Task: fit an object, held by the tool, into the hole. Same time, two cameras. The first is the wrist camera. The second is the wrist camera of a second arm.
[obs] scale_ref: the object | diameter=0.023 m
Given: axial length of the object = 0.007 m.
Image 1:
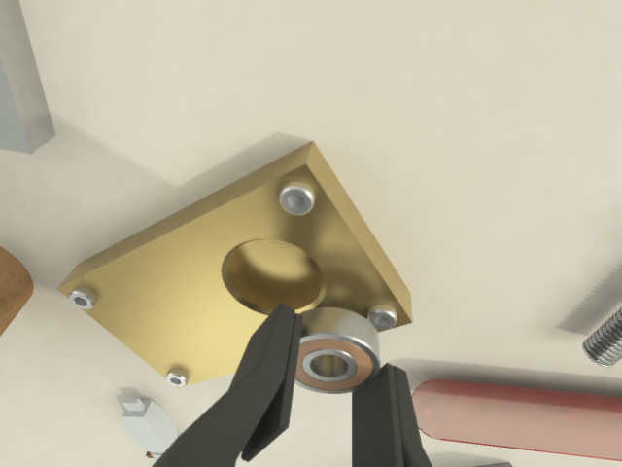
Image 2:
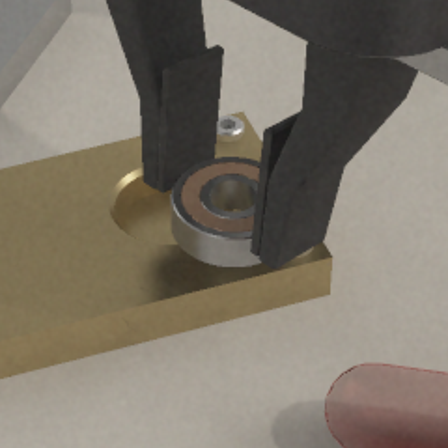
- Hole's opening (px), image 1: [273, 280]
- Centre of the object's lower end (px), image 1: [330, 340]
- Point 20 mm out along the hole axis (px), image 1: [253, 349]
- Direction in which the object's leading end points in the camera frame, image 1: [0.09, -0.62, 0.78]
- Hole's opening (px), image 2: [171, 201]
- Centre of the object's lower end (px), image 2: [230, 224]
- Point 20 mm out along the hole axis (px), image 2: [168, 123]
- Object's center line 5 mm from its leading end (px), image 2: [232, 205]
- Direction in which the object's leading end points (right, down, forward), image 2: [0.04, 0.69, 0.73]
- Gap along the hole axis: 6.5 mm
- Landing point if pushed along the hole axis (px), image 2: [230, 249]
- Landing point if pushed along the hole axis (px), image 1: [333, 319]

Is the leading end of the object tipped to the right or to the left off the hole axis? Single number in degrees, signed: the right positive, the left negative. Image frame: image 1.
-3

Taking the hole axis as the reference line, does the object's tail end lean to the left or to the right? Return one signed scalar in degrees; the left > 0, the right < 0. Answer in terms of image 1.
-3

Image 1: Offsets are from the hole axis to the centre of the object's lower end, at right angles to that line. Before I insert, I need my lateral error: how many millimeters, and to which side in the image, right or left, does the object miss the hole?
16.2 mm, right

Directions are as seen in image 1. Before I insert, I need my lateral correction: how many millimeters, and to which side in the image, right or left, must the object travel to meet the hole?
16.2 mm, left

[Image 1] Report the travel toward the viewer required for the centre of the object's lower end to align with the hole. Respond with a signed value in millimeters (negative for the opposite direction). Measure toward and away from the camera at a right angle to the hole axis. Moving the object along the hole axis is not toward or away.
9.0

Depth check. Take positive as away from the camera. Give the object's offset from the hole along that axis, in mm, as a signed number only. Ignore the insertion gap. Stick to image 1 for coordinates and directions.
+9.0

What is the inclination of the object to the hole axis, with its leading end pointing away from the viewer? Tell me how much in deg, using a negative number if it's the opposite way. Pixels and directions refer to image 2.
1
